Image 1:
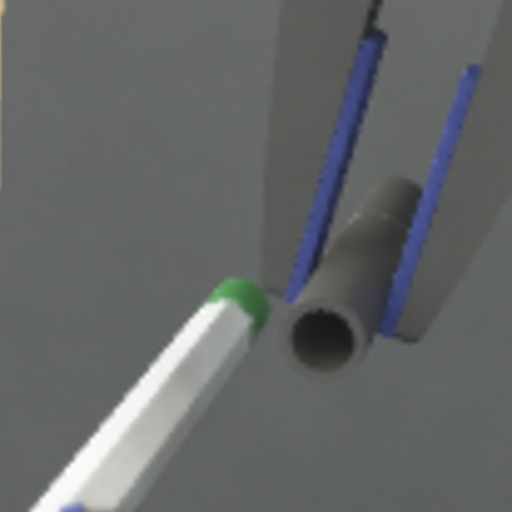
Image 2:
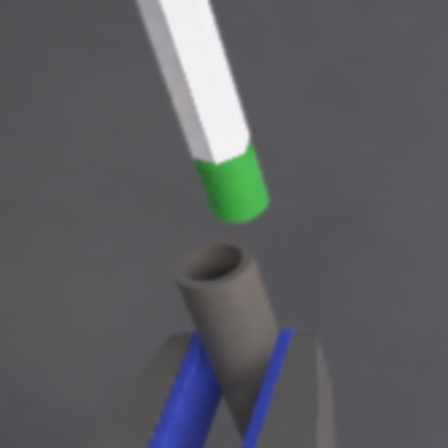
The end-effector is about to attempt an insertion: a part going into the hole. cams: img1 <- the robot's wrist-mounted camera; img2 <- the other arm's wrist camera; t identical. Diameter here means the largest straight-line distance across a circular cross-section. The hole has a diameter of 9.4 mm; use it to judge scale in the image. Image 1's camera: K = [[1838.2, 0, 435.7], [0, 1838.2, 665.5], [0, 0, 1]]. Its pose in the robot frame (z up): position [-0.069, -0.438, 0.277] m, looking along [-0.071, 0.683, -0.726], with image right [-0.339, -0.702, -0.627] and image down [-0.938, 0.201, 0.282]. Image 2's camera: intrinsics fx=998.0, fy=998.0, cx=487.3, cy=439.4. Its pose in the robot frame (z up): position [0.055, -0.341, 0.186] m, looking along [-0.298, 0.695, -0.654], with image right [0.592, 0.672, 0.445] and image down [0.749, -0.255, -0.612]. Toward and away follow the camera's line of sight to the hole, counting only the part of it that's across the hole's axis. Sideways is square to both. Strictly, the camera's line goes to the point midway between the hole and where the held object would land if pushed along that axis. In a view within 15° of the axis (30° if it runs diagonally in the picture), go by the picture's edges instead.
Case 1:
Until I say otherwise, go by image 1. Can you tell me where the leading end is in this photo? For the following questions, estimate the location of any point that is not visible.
(242, 304)
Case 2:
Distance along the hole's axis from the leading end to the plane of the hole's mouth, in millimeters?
14.0 mm
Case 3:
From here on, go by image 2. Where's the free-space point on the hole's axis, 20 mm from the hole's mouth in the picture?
(170, 150)
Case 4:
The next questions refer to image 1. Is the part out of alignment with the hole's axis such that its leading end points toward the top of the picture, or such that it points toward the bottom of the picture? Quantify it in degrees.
Down, 0.7°
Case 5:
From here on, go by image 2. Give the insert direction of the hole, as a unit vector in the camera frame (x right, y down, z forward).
[0.10, 0.67, 0.74]
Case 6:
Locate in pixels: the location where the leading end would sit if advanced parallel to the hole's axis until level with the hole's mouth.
(267, 287)
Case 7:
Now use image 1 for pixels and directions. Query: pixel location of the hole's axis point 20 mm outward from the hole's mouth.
(295, 388)
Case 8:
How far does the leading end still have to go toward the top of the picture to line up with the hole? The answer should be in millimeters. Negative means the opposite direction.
-9.4
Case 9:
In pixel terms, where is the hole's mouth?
(322, 340)
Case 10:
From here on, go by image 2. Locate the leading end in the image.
(242, 210)
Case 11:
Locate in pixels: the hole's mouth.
(212, 262)
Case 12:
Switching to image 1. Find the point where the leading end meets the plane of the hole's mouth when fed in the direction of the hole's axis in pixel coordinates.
(264, 275)
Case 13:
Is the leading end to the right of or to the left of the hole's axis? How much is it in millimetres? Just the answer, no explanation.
Left, 8.2 mm
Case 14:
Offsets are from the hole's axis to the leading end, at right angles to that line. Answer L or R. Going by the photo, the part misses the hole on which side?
L
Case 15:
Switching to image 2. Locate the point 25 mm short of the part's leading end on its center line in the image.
(185, 40)
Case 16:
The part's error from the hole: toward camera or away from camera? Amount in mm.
Toward camera, 10.5 mm.
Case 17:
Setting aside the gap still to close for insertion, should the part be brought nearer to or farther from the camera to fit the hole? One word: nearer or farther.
farther
